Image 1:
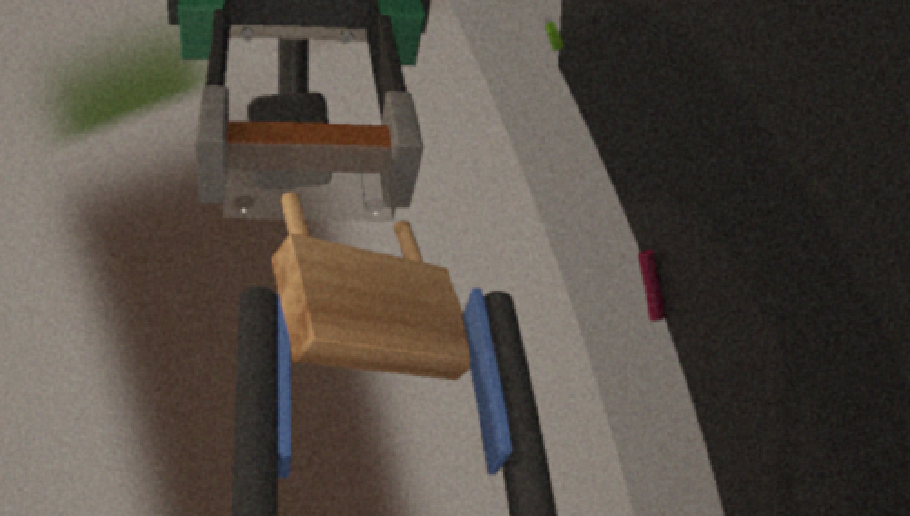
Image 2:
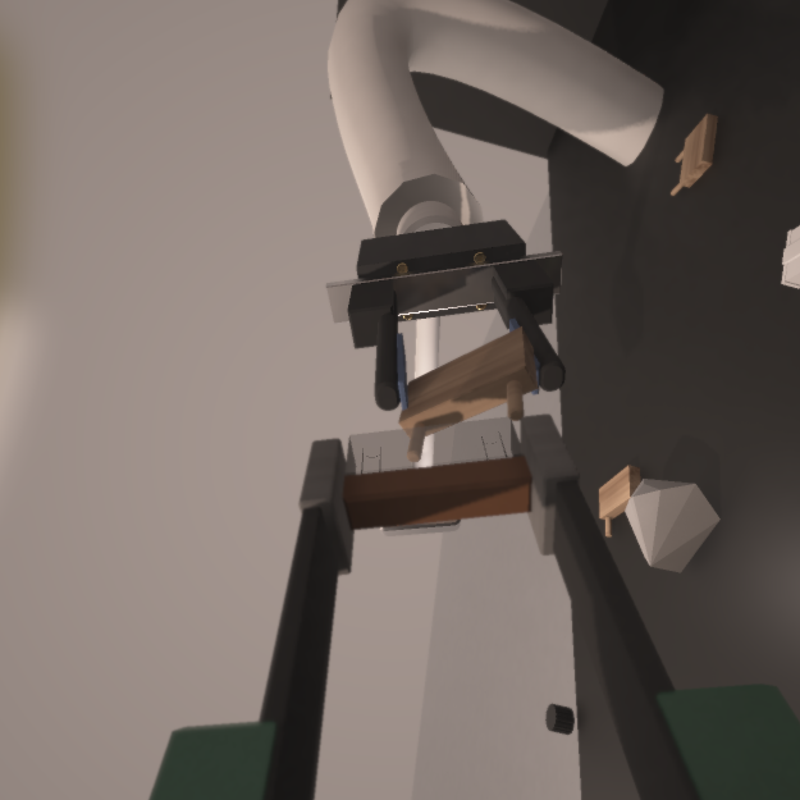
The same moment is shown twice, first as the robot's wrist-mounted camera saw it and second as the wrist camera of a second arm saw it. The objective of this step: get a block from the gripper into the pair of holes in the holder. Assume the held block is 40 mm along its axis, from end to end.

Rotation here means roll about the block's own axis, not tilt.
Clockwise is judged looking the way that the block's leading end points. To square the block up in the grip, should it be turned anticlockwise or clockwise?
anticlockwise
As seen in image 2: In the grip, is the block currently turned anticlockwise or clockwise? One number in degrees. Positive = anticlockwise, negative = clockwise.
26
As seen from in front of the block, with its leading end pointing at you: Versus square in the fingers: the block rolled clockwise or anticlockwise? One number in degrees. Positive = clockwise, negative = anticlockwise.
-26
